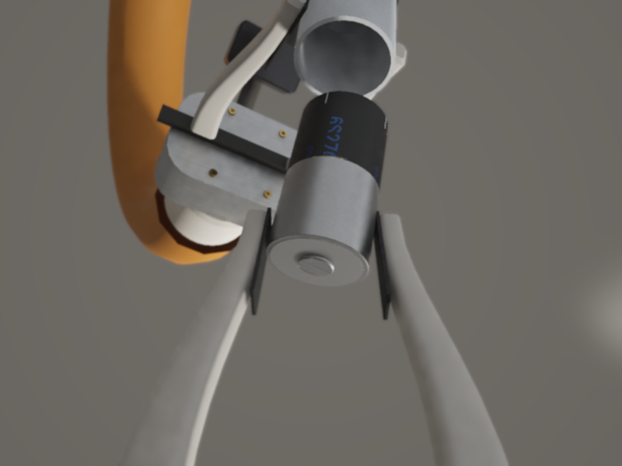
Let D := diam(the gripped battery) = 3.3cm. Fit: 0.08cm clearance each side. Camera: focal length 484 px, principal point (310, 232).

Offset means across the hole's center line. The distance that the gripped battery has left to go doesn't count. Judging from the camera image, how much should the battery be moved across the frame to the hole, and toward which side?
2.3 mm toward the left
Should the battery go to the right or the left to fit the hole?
It should go to the left.
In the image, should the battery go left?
Yes
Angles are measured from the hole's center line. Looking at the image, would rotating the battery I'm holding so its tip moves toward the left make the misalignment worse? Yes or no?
No
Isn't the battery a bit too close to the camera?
No
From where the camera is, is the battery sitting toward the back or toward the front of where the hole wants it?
back
